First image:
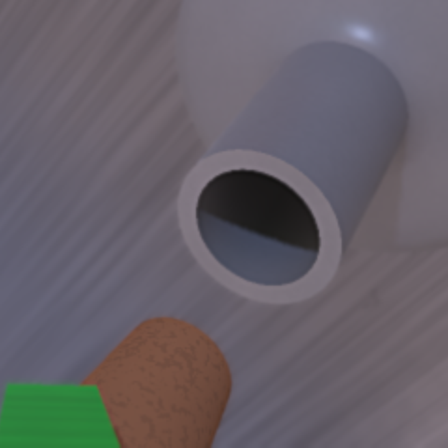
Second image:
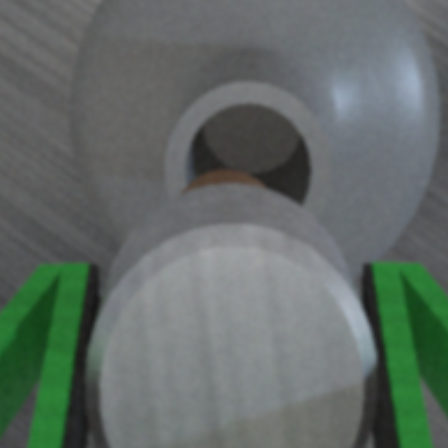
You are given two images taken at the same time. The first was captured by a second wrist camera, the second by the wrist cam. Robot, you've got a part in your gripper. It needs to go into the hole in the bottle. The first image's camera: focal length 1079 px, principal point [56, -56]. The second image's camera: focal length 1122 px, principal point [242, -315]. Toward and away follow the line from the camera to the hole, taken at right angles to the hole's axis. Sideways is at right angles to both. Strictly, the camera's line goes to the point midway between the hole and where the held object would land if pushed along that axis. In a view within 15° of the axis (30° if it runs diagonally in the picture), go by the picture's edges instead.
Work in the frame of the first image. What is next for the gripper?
Tilt the part's rear end 3 degrees farther from the camera, pivoting on its leading end. Shift the part 1.0 mm left and 1.3 mm closer to the camera. Then guide it straight in.
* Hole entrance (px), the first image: [256, 228]
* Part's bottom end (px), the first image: [177, 368]
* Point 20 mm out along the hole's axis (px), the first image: [181, 341]
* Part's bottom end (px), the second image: [225, 230]
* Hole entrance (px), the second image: [248, 169]
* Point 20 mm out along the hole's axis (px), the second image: [243, 220]
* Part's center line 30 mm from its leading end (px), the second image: [231, 380]
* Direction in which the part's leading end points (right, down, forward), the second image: [-0.03, 0.18, 0.98]
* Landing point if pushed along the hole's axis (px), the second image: [233, 174]
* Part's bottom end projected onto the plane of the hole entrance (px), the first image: [259, 242]
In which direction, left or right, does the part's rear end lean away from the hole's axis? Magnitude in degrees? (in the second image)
Right, 3 degrees
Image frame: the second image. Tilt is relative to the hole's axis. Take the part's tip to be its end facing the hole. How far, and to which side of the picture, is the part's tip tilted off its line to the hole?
3° to the left
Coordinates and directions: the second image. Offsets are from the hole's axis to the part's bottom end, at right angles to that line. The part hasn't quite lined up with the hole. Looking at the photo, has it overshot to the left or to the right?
It has overshot to the left.
